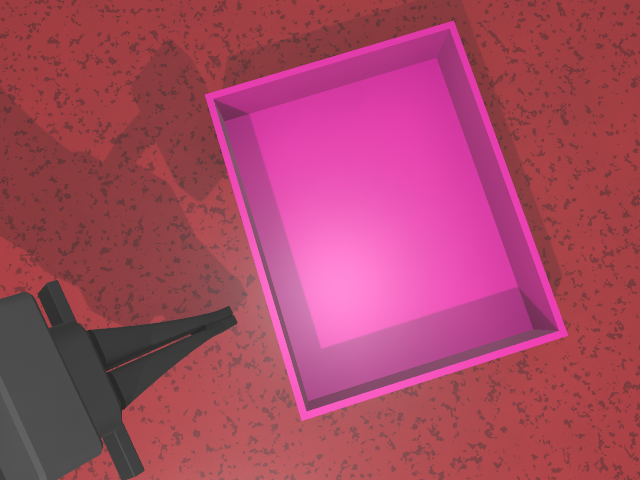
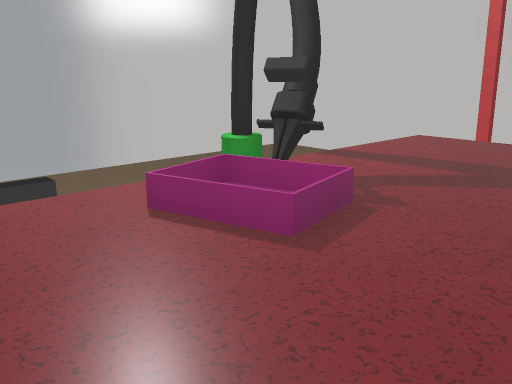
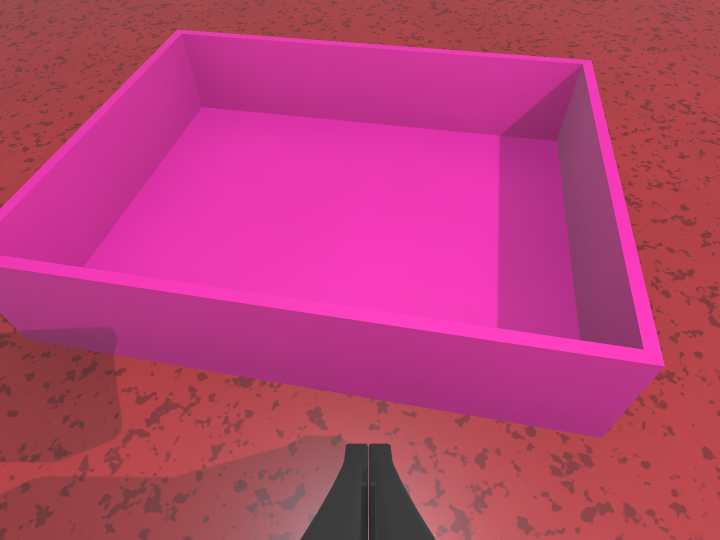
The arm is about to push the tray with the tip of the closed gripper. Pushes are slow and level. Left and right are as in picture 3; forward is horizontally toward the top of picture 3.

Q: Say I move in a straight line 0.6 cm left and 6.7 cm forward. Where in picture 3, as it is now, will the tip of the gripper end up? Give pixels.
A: (349, 278)

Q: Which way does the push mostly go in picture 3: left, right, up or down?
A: up

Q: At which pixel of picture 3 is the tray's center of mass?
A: (339, 200)

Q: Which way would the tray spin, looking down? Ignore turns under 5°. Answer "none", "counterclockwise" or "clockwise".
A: none

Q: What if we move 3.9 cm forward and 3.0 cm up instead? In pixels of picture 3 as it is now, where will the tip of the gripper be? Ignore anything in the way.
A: (366, 286)

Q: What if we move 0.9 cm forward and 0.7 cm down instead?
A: (367, 454)
